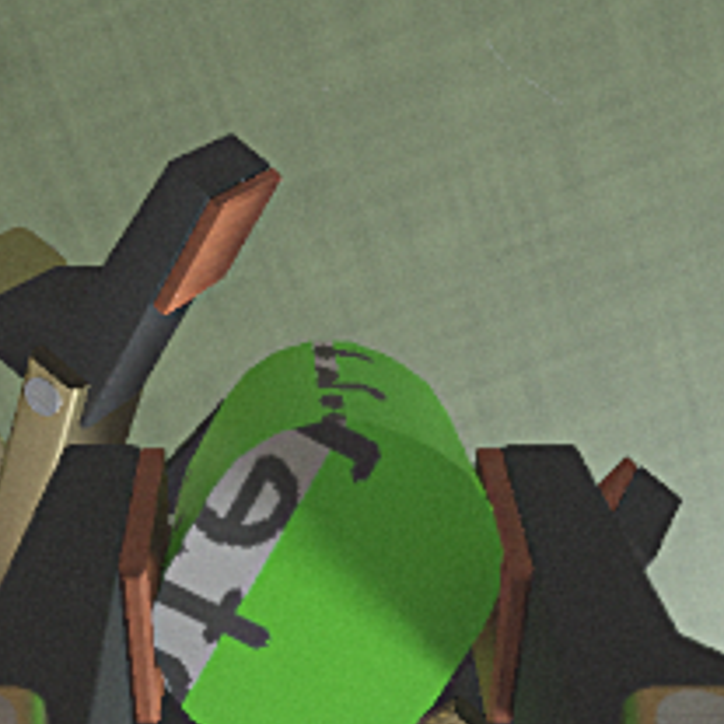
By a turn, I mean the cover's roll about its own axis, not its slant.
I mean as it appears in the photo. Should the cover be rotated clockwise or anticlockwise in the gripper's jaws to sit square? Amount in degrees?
Anticlockwise, 28.5°
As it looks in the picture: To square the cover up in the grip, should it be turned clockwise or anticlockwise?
Anticlockwise
